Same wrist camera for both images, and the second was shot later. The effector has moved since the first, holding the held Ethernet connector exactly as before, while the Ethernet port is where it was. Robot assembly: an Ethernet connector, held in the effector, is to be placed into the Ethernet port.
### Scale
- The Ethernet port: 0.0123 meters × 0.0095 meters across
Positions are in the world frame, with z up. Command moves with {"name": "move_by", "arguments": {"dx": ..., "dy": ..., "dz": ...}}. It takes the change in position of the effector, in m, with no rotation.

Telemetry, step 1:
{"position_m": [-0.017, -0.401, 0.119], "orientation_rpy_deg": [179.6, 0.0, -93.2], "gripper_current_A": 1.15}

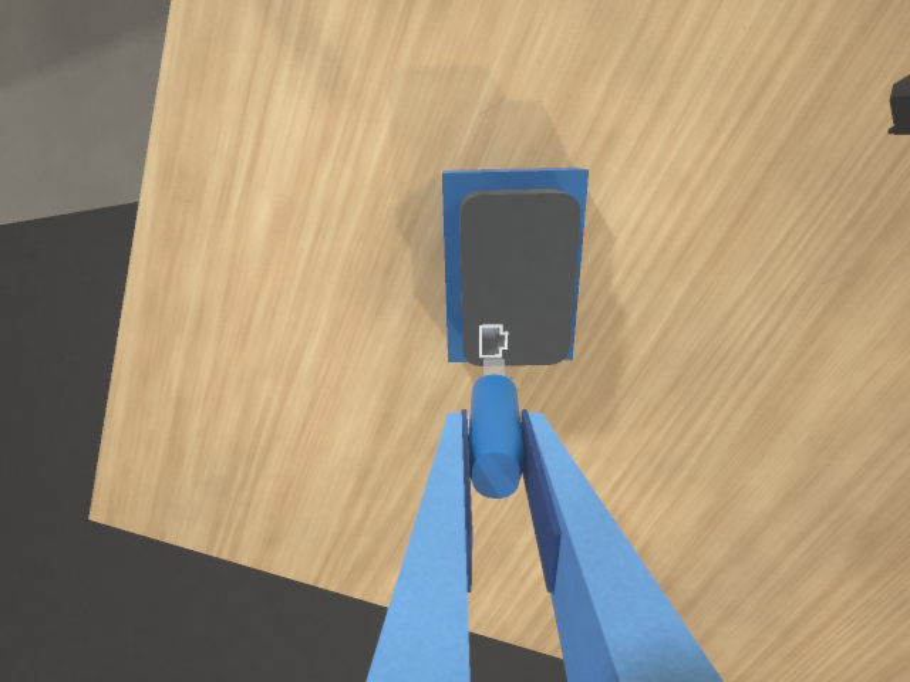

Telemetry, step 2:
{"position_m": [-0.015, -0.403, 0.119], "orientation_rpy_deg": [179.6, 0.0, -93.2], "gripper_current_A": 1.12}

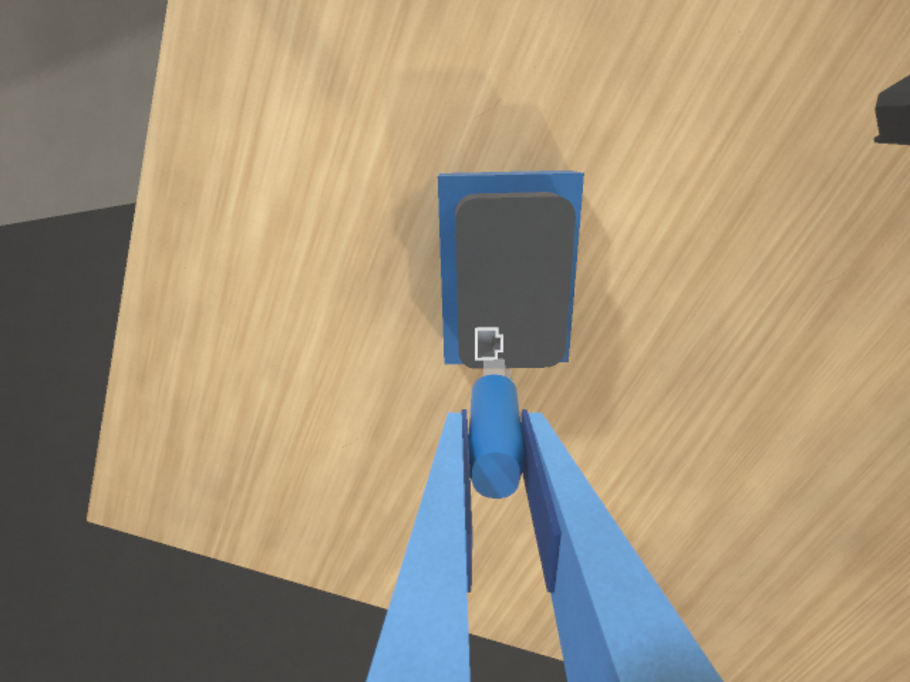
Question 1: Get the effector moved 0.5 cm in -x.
{"name": "move_by", "arguments": {"dx": -0.005, "dy": 0.000, "dz": 0.000}}
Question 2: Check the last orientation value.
[179.6, 0.0, -93.2]
